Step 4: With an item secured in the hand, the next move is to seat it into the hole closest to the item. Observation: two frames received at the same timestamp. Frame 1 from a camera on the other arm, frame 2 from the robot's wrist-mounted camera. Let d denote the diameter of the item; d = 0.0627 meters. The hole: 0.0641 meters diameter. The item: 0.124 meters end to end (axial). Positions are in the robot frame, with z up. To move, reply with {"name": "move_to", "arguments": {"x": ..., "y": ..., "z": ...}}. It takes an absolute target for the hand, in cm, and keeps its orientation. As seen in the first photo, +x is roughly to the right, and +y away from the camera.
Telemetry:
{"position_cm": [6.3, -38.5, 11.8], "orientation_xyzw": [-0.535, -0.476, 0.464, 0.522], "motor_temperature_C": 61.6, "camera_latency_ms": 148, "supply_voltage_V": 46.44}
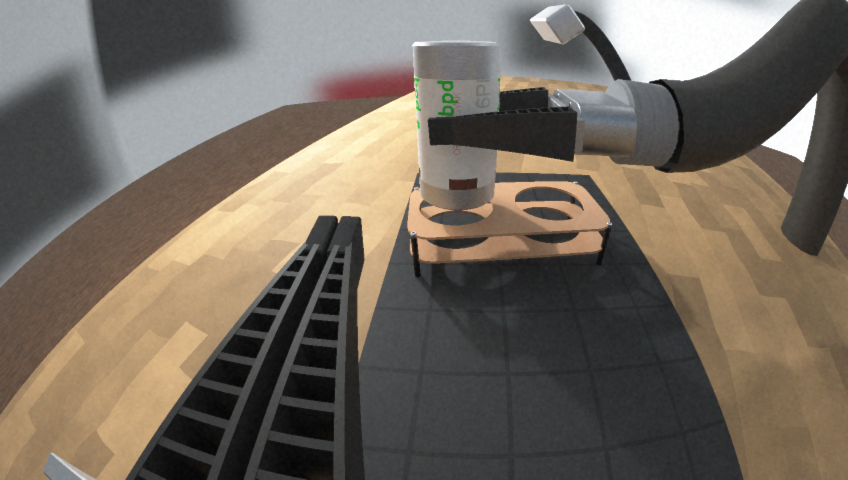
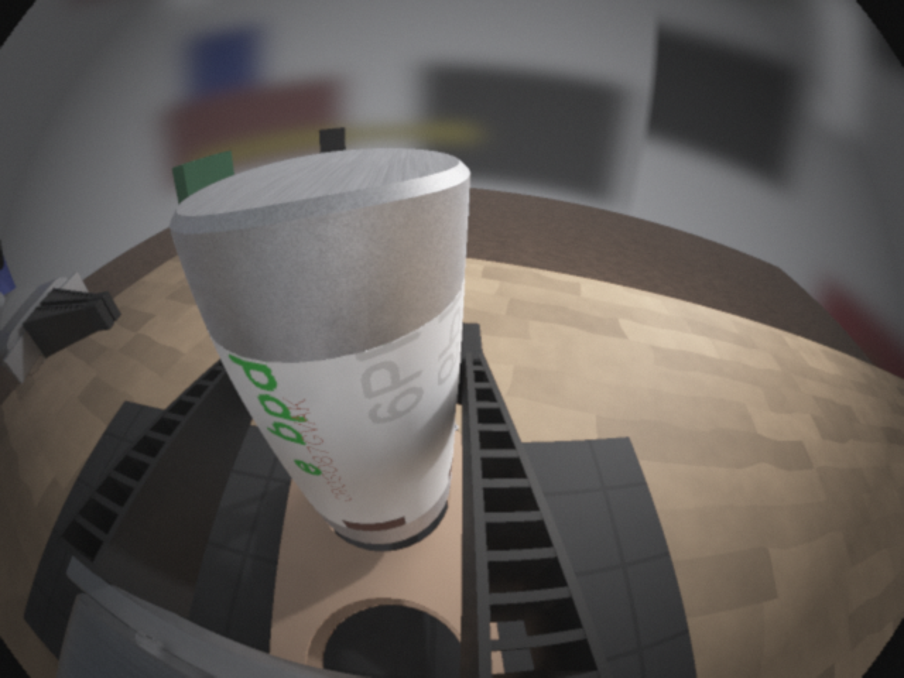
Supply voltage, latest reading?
46.44 V
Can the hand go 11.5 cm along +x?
{"name": "move_to", "arguments": {"x": 17.8, "y": -38.5, "z": 11.8}}
